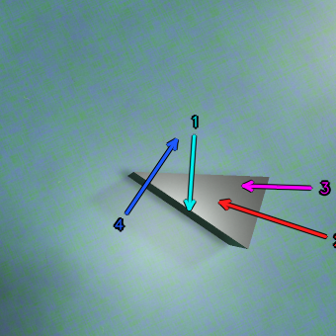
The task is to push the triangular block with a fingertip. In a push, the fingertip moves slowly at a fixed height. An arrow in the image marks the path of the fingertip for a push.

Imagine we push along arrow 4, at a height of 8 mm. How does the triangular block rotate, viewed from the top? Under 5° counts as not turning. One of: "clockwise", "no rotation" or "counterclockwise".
clockwise
